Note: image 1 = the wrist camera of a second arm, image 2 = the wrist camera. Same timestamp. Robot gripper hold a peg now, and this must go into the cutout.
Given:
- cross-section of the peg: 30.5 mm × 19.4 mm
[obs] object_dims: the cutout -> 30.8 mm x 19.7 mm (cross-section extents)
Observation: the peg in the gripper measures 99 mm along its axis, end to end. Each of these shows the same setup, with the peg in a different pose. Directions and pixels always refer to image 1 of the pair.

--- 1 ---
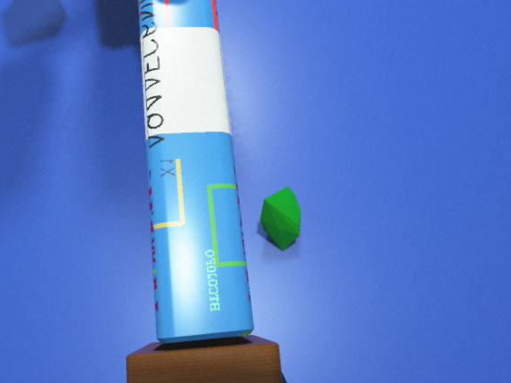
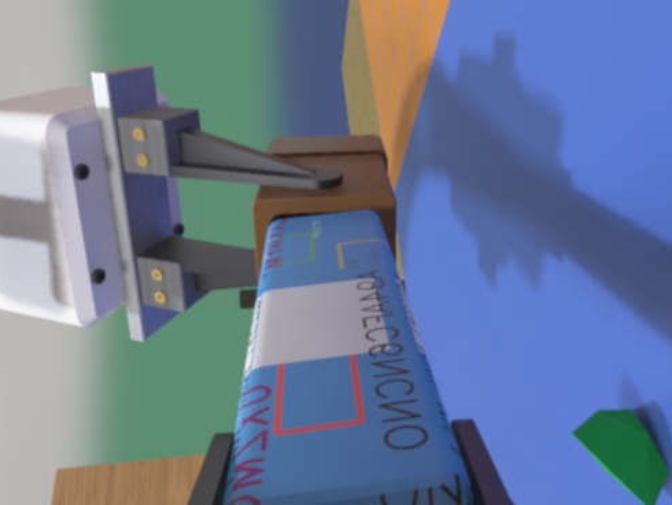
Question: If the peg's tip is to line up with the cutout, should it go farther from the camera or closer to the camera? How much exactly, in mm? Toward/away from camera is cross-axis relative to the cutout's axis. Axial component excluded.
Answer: closer, 0.1 mm
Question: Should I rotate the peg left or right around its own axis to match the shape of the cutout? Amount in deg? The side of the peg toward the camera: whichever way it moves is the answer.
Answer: left, 4°
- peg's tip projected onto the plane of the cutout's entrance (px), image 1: [202, 342]

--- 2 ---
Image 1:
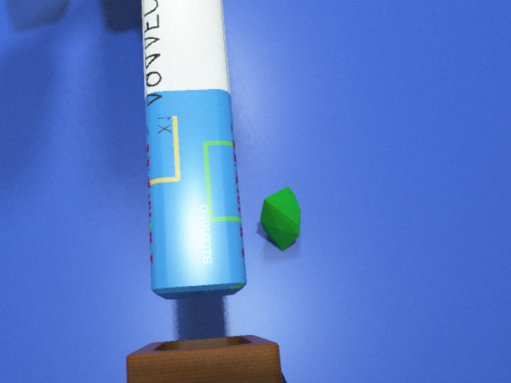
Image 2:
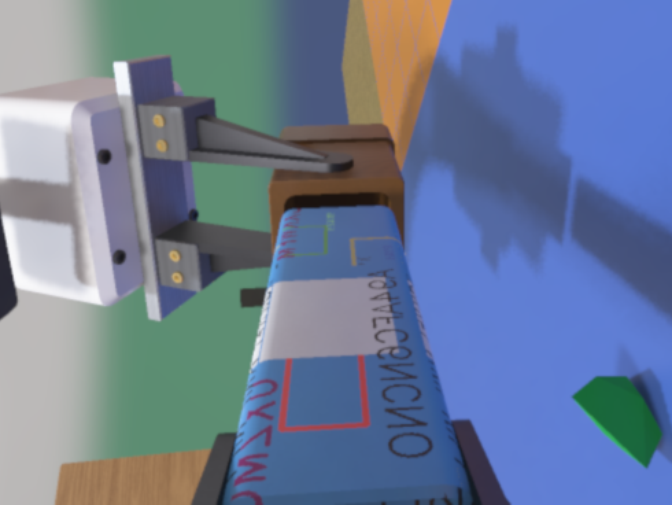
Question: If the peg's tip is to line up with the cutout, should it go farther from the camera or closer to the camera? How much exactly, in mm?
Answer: 0.0 mm
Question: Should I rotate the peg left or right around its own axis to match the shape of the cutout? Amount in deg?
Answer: 0°
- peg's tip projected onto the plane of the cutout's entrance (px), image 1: [202, 342]

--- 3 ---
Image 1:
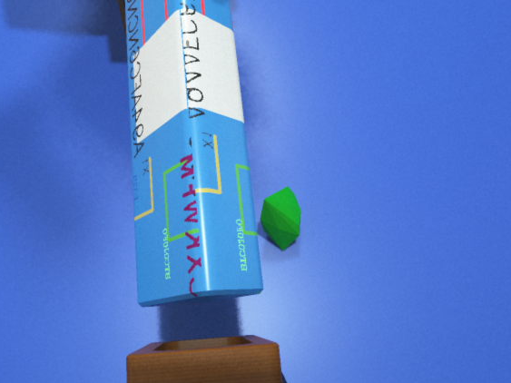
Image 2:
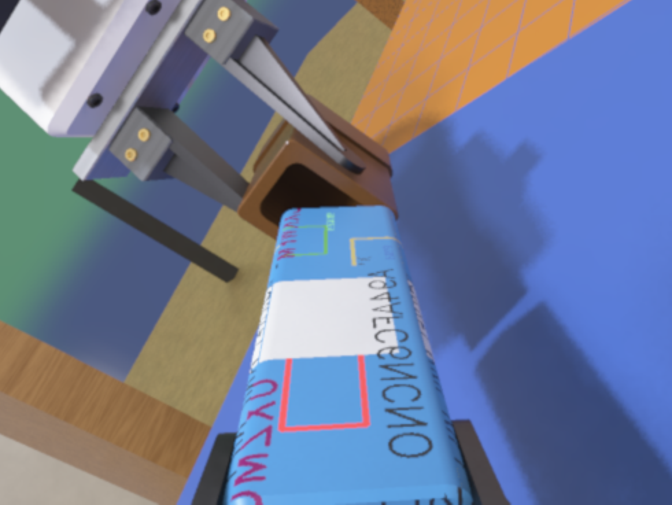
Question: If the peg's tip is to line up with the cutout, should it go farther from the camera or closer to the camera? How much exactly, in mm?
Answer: closer, 6.9 mm
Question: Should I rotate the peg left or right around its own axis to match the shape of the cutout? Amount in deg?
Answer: left, 38°
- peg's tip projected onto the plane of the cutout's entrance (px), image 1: [200, 341]

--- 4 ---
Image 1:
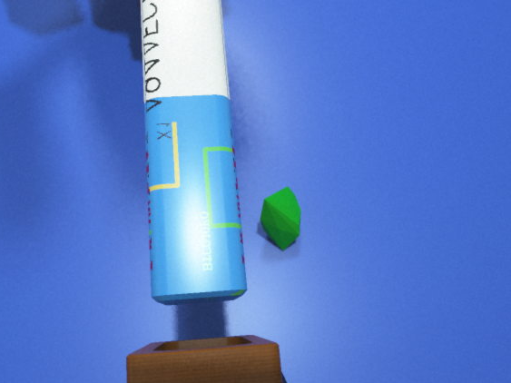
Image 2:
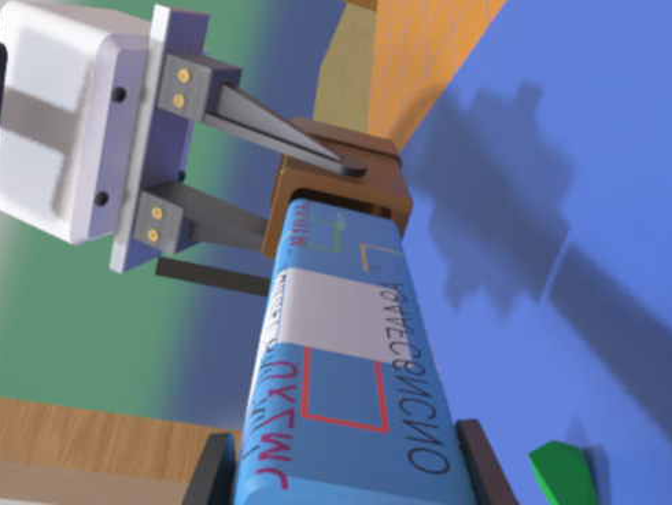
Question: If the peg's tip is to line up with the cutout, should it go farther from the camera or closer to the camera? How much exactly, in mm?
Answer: 0.0 mm
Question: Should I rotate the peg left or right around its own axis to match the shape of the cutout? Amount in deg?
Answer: 0°
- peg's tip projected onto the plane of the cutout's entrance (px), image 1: [202, 342]

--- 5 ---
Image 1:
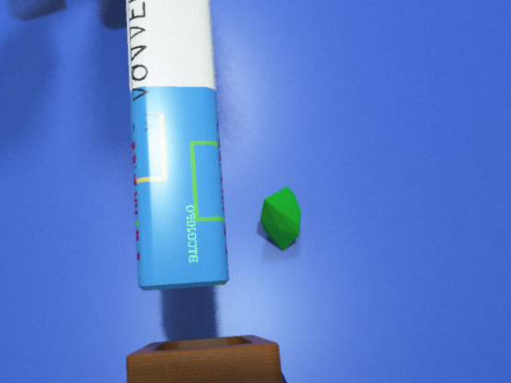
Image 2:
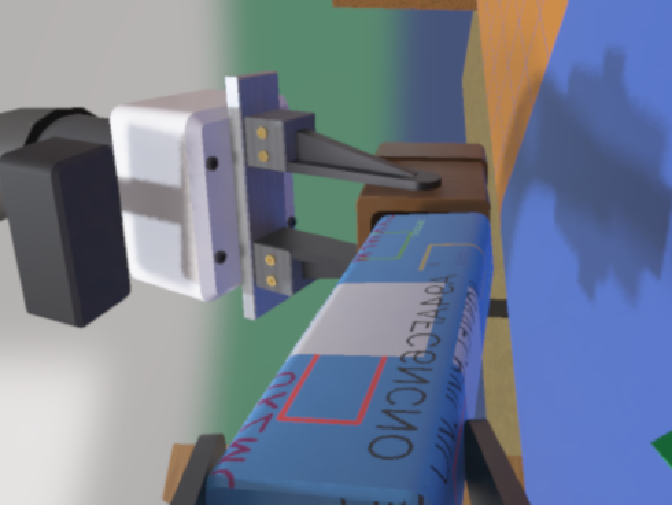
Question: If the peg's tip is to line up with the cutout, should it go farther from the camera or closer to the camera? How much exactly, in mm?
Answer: closer, 4.3 mm
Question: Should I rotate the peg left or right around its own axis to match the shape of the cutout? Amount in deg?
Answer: left, 6°
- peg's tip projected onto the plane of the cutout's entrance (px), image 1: [184, 343]

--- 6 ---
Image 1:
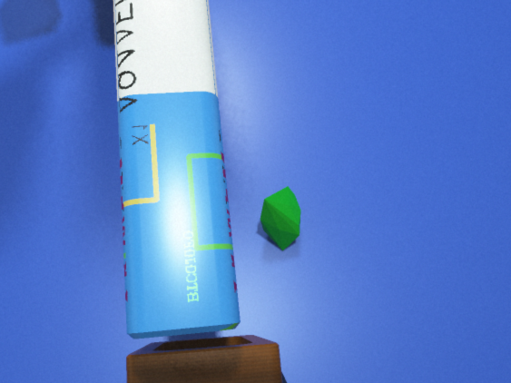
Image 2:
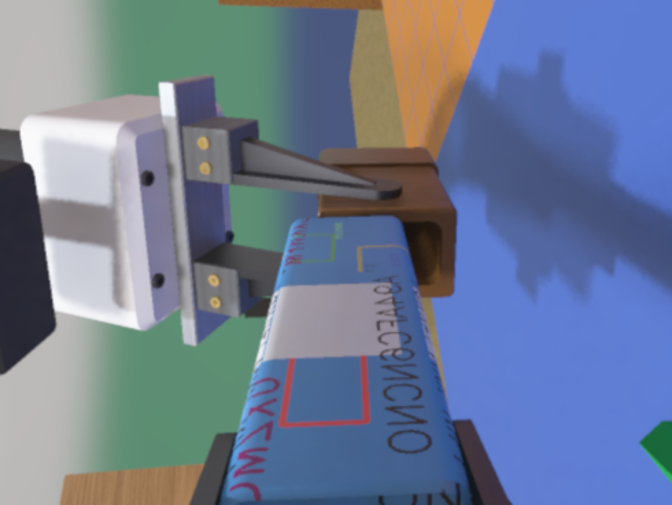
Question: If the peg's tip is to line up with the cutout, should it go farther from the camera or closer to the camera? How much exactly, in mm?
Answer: farther, 11.4 mm
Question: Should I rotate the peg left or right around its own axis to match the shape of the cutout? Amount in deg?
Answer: left, 1°
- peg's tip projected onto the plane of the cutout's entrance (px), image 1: [186, 347]
